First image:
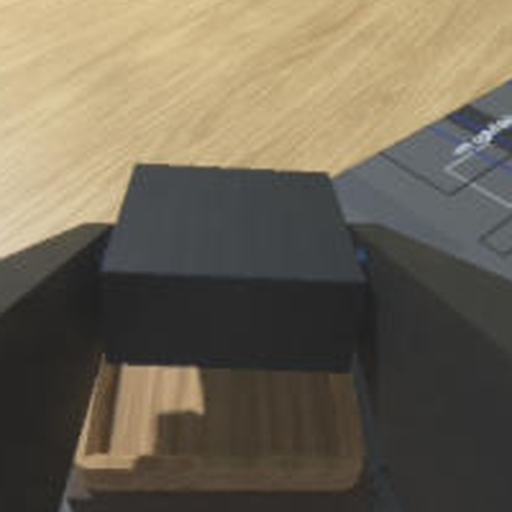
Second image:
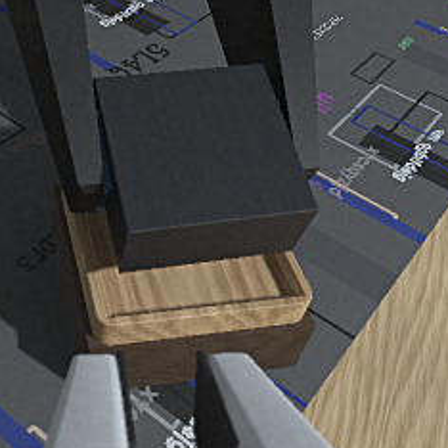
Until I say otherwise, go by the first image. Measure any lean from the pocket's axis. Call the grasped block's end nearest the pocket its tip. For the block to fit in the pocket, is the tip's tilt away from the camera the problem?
No
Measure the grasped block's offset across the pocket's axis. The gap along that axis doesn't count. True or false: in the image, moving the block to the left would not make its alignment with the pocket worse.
True
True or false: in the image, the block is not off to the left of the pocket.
True
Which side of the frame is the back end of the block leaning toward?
Right
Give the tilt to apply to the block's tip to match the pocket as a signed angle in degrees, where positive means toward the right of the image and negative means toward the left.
+3°
